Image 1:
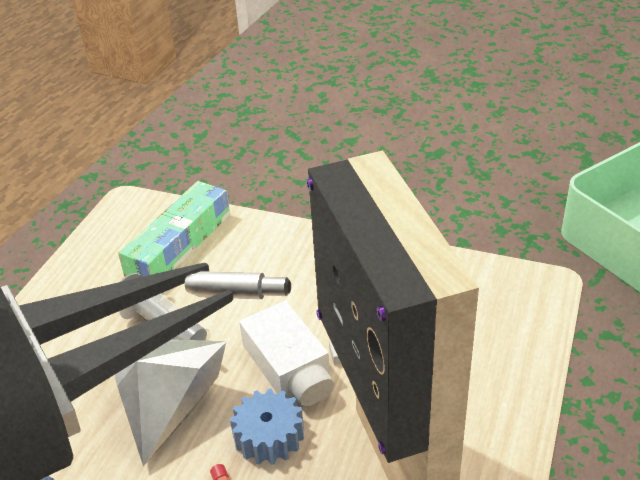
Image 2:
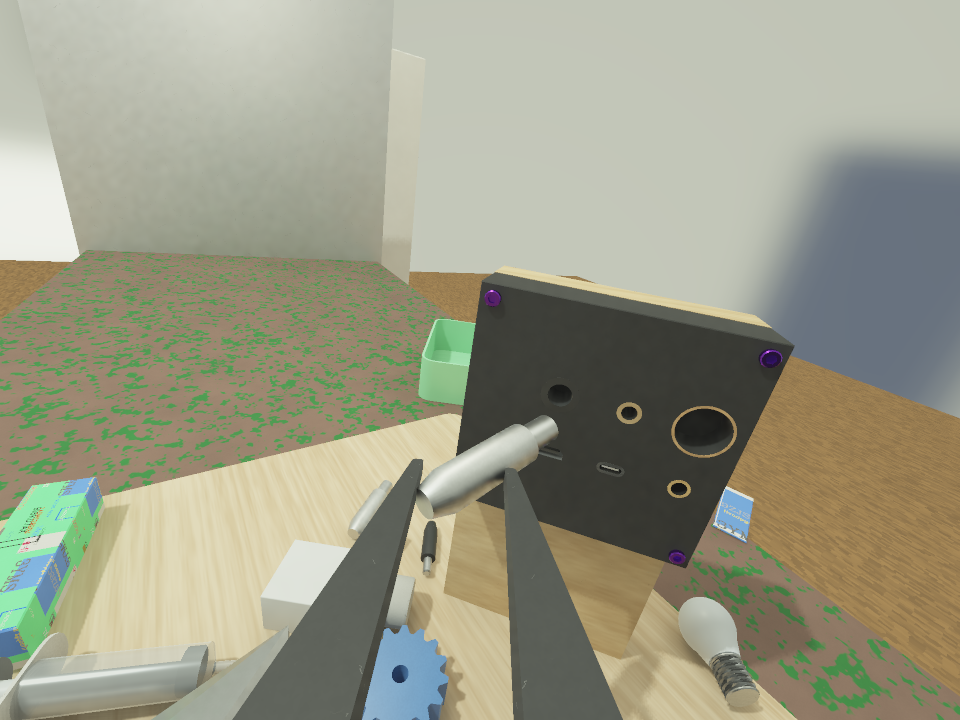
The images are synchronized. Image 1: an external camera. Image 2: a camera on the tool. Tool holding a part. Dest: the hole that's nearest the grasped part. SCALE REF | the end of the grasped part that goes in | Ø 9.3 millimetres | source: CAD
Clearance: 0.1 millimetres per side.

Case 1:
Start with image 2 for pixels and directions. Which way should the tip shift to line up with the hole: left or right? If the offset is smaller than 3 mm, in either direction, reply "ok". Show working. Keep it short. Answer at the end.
Tip at [549, 426], hole at [559, 395]
Gap along the axis ≈ 23.4 mm
Pushed straight in, it lands at [556, 396]
Its miss has a component of 2.8 px left
Scale that way ≈ 2.61 px/mm
Offset = 2.8 / 2.61 = 1.1 mm
So: ok
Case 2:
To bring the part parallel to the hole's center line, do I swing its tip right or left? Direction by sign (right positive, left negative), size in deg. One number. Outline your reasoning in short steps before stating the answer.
Tip at [549, 426]
50 mm back along its center line: [431, 499]
If it were straight, that would be at [523, 533]
The difference has a component of 101.9 px left
At about 4.06 px/mm, that's 101.9 / 4.06 = 25.1 mm
Its tail end leans asin(25.1 / 50) = 30° that way, so its tip points right
So: -30
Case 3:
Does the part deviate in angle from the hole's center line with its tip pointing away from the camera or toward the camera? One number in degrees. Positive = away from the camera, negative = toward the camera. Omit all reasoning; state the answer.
-7
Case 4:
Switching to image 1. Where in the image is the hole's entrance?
[336, 274]
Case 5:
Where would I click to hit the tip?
[289, 286]
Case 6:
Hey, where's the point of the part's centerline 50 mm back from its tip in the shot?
[193, 284]
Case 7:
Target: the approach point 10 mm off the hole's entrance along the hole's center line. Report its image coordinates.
[316, 279]
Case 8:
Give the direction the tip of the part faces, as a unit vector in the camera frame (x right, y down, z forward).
[0.97, 0.01, -0.26]
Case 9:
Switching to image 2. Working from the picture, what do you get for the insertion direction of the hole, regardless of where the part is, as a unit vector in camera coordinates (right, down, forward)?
[0.27, -0.35, 0.90]
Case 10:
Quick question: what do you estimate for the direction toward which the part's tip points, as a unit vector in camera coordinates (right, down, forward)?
[0.73, -0.28, 0.63]
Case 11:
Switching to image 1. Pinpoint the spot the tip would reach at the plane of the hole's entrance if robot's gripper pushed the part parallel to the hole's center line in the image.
[335, 274]
